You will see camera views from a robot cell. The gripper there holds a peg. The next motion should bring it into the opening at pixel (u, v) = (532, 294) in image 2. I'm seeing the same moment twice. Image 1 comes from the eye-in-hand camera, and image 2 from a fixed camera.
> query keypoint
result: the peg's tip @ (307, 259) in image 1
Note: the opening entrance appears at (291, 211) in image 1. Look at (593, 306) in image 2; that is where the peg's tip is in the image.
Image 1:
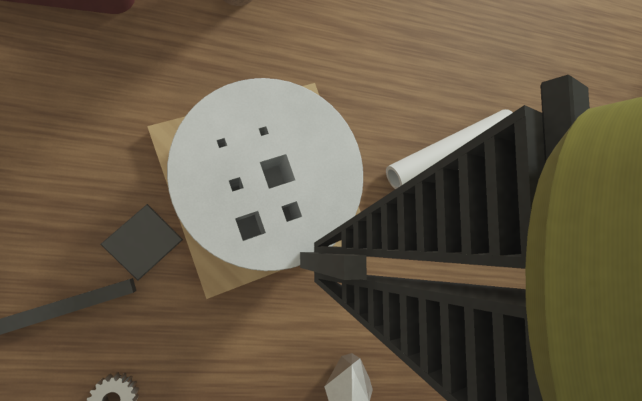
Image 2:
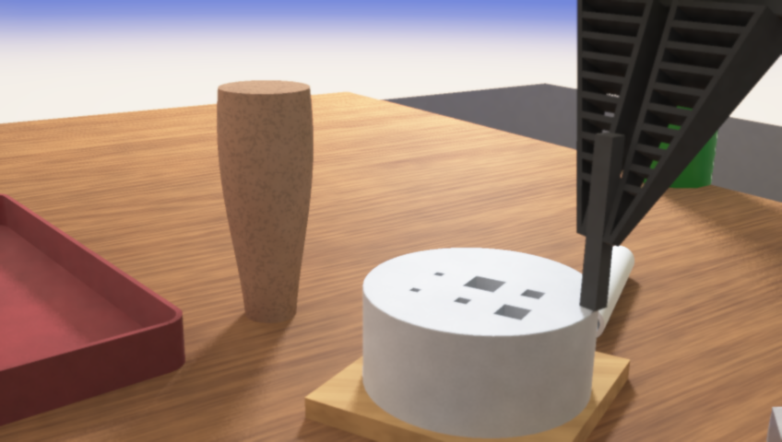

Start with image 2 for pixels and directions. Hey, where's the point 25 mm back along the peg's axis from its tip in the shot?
(599, 240)
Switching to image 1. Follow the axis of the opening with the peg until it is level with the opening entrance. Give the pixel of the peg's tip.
(307, 259)
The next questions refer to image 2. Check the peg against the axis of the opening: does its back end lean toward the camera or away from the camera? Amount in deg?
away, 2°
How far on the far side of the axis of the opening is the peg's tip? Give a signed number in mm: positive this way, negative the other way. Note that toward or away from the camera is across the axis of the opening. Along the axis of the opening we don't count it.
-7.5
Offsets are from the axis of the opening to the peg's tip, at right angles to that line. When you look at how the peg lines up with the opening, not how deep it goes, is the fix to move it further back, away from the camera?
Yes
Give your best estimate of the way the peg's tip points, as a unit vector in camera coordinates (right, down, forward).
[-0.03, 0.96, 0.27]
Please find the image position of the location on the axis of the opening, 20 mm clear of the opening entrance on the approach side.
(536, 243)
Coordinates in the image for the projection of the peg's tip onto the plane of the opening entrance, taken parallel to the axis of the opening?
(592, 307)
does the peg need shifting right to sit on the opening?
no
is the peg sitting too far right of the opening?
yes
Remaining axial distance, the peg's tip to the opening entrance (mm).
0.3 mm
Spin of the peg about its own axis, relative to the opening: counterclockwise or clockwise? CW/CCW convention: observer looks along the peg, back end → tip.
clockwise
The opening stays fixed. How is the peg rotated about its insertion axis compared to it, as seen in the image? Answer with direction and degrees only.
clockwise 19 degrees
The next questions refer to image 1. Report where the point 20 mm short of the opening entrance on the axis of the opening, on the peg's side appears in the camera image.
(299, 207)
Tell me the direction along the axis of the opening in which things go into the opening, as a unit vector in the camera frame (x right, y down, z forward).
[-0.23, 0.10, 0.97]
